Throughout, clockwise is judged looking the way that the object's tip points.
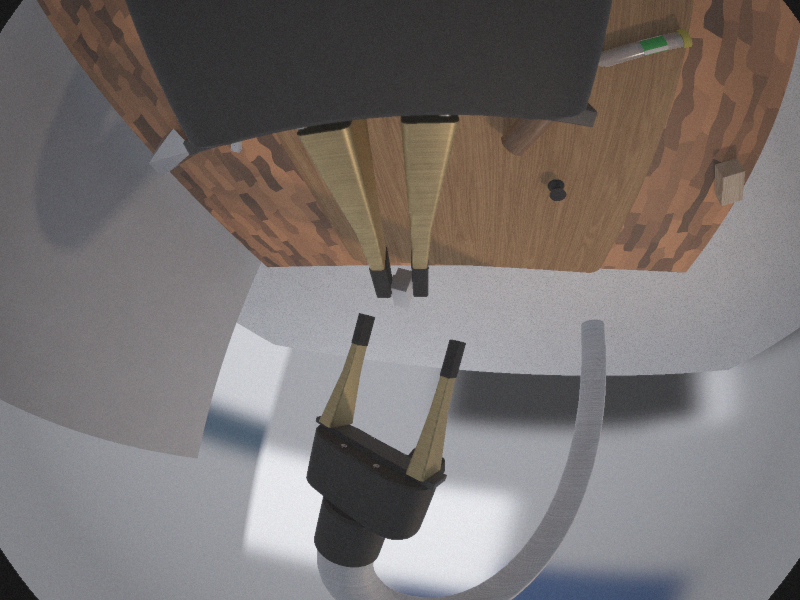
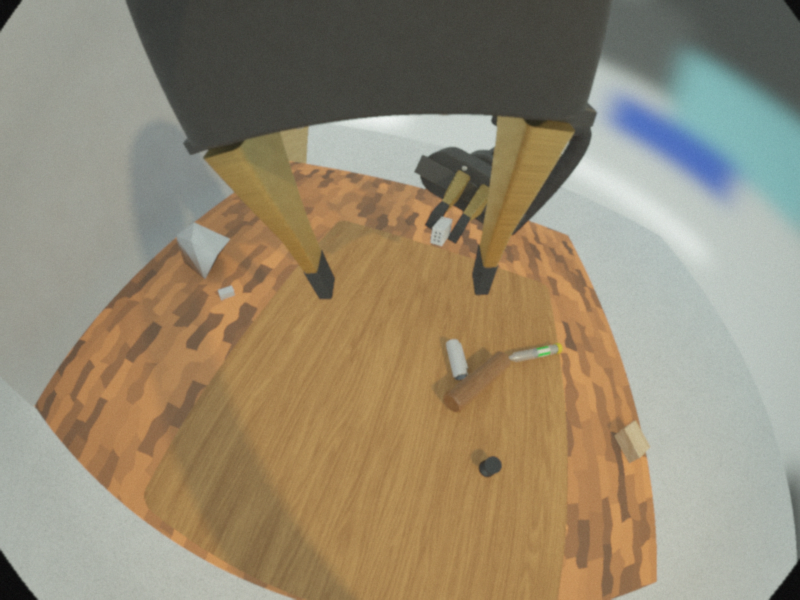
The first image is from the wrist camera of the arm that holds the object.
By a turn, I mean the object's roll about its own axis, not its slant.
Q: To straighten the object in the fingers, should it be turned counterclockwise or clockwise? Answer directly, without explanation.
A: counterclockwise

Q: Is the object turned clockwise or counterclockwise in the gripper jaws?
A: clockwise
